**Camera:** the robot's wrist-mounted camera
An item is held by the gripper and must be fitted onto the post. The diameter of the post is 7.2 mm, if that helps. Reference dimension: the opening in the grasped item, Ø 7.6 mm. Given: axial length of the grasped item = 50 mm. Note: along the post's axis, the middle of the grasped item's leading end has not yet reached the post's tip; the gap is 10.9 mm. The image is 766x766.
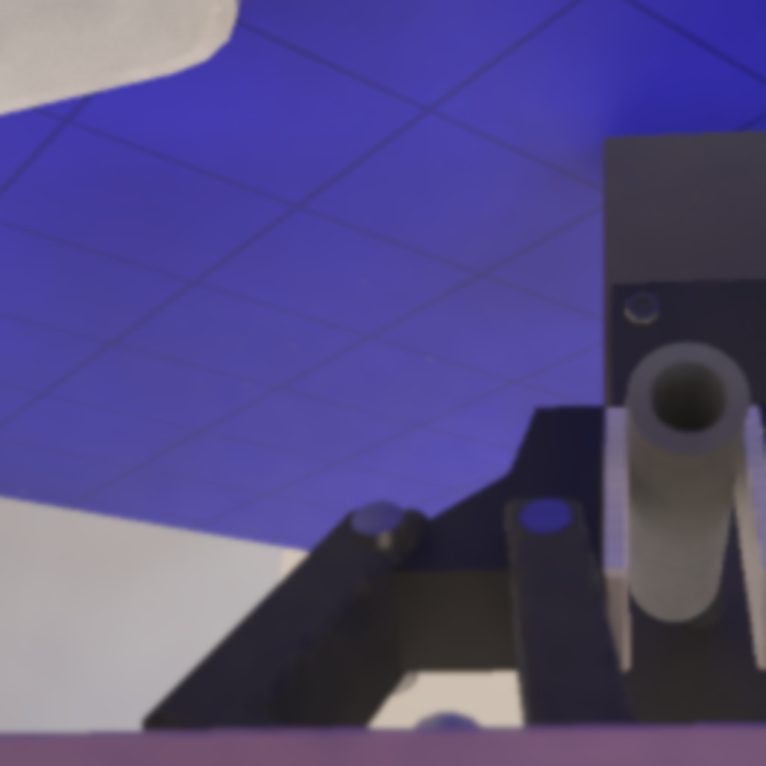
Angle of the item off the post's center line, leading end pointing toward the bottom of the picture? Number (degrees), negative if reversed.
6
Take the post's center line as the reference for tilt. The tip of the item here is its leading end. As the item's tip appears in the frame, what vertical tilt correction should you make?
Tip tilted up
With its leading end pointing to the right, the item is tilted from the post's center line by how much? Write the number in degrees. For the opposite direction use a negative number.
-3
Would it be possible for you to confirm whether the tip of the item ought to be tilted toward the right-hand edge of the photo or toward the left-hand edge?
It ought to be tilted toward the right-hand edge.
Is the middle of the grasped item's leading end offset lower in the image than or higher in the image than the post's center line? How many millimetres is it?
lower, 1.8 mm
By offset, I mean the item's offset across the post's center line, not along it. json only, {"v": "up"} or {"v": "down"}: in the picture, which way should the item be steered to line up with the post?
{"v": "up"}
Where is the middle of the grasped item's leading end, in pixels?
(673, 574)
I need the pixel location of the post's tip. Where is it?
(699, 579)
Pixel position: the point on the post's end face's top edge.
(699, 558)
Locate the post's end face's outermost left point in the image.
(679, 579)
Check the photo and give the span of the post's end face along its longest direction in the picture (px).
42 px
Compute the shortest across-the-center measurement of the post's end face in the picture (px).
40 px
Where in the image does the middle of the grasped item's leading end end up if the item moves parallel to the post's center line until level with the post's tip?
(674, 592)
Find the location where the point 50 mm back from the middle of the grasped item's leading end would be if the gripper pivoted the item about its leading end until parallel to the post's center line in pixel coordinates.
(664, 451)
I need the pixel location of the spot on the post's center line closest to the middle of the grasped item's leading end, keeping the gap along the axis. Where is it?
(700, 560)
